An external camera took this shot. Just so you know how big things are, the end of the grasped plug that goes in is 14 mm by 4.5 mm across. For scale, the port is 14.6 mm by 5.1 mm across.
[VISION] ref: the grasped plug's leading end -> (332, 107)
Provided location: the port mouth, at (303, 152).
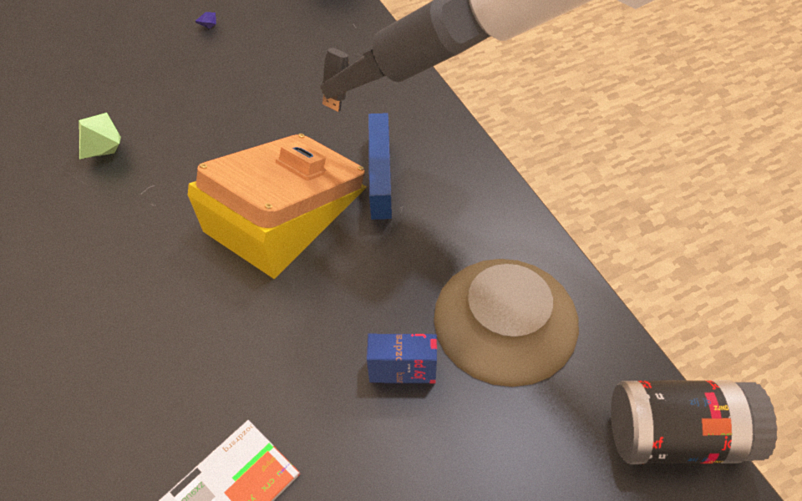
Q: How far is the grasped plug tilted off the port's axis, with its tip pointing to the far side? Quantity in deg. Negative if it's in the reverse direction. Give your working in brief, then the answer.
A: Tip at (332, 107)
30 mm back along its center line: (336, 67)
If it were straight, that would be at (341, 66)
The difference has a component of 1.9 px to the near side
At about 0.48 px/mm, that's 1.9 / 0.48 = 4.0 mm
Its rear end leans asin(4.0 / 30) = 8° that way, so its tip points to the far side
Answer: 8
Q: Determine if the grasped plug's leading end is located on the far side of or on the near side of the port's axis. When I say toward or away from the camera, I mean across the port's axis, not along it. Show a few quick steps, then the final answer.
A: Tip at (332, 107), port at (303, 152)
Gap along the axis ≈ 36.8 mm
Pushed straight in, it lands at (322, 154)
Its miss has a component of 2.0 px to the far side
Scale that way ≈ 0.6 px/mm
Offset = 2.0 / 0.6 = 3.3 mm
Answer: far side
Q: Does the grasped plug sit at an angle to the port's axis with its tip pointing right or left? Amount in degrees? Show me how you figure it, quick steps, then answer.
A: Tip at (332, 107)
30 mm back along its center line: (336, 67)
If it were straight, that would be at (341, 66)
The difference has a component of 4.3 px left
At about 1.51 px/mm, that's 4.3 / 1.51 = 2.8 mm
Its rear end leans asin(2.8 / 30) = 5° that way, so its tip points right
Answer: right, 5°
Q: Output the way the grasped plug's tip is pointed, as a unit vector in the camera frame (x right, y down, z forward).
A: [-0.16, 0.75, 0.64]
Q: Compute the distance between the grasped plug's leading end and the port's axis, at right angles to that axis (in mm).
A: 13.8 mm
